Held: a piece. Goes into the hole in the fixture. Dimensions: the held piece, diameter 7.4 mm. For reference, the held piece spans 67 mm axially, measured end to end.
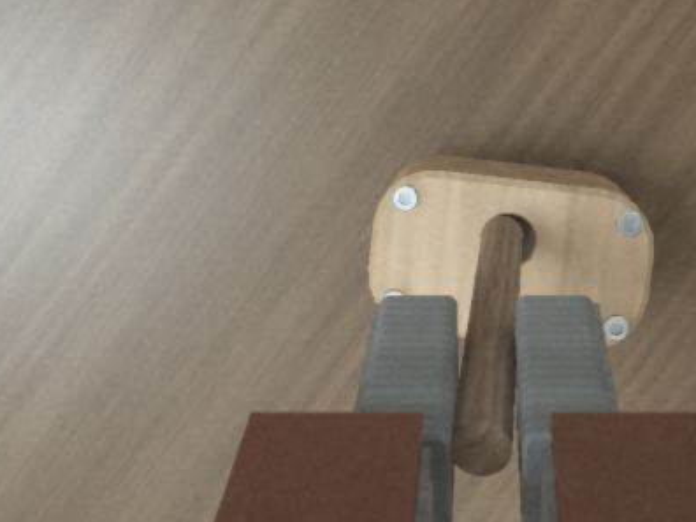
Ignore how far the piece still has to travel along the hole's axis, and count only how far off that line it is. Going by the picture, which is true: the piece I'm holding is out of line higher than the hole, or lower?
higher
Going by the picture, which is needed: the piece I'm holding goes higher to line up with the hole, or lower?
lower
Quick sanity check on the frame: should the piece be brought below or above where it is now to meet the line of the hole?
Below
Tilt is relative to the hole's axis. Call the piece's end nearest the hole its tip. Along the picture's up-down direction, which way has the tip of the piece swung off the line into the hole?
Upward
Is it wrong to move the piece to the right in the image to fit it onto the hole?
No
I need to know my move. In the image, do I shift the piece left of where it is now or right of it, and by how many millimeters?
Right of it, 1.2 mm
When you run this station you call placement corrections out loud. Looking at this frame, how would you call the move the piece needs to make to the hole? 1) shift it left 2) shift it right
2
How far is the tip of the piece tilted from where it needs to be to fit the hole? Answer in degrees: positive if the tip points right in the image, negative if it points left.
+3.0°
